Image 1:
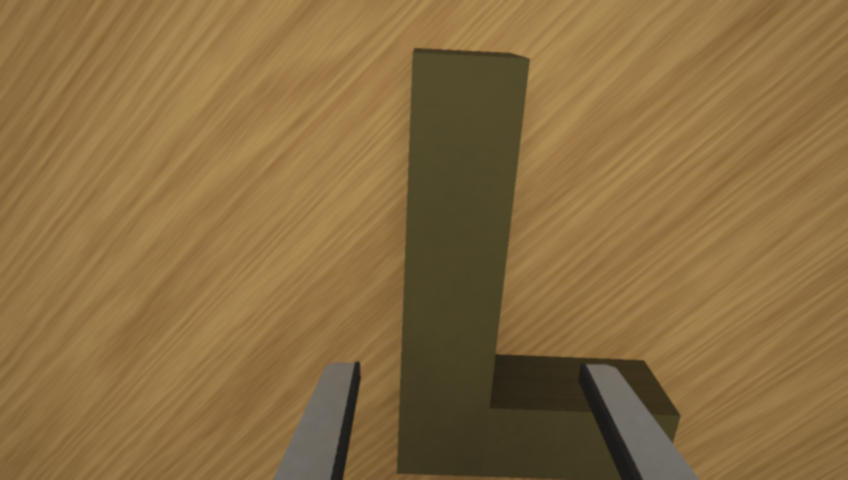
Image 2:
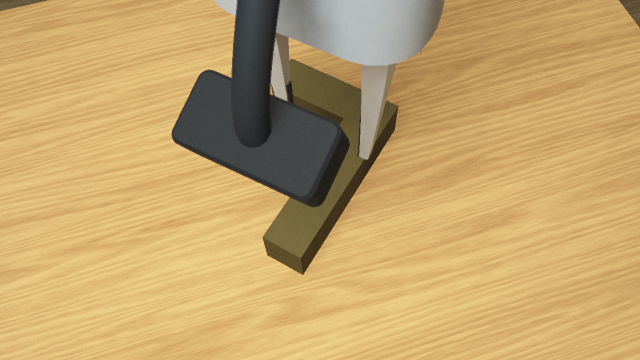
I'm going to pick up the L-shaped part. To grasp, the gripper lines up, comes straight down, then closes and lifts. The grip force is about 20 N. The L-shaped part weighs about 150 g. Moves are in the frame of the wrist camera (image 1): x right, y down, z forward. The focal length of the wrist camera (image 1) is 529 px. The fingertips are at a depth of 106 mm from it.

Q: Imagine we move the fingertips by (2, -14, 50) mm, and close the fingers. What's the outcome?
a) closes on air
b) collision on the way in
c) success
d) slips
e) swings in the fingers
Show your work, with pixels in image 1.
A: Open fingertips: (387, 281) and (536, 282)
Their height above the table: 25 mm
Way in: clear.
The fingers overlap it by 5 mm from their tips.
Width at the pads: 28 mm
Once gripped, the pads press on it head-on.
Weight: about 150 g
Center of mass: (489, 323), 24 mm horizontally from the middle of where it's gripped
The pads can hold that.
Answer: c
